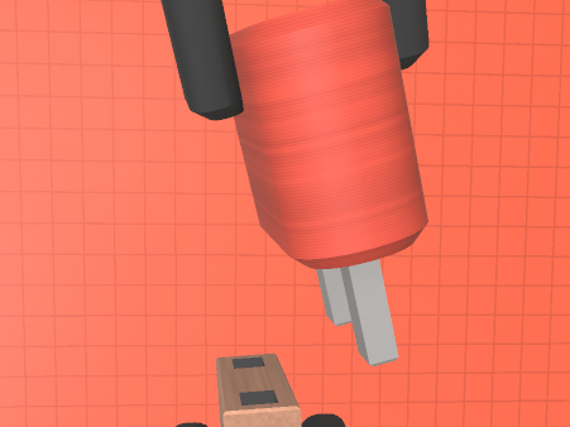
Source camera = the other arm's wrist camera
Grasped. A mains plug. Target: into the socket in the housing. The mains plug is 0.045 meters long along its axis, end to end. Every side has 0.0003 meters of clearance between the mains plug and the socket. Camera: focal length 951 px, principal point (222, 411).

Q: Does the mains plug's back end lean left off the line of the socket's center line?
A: Yes
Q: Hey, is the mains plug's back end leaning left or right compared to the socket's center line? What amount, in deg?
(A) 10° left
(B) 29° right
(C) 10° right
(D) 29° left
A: A
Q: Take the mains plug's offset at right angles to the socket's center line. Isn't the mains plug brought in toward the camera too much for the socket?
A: No
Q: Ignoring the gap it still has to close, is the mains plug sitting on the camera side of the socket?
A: No
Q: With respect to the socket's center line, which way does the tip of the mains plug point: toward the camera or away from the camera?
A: Away
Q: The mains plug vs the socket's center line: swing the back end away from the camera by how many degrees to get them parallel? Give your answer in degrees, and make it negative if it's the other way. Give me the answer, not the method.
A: 6
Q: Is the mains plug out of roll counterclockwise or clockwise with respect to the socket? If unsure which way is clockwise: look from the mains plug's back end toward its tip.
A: Counterclockwise
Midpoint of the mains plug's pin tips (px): (359, 337)
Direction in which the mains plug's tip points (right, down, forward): [0.25, 0.91, 0.34]
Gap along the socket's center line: 4 mm
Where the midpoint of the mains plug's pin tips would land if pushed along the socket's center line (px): (360, 362)
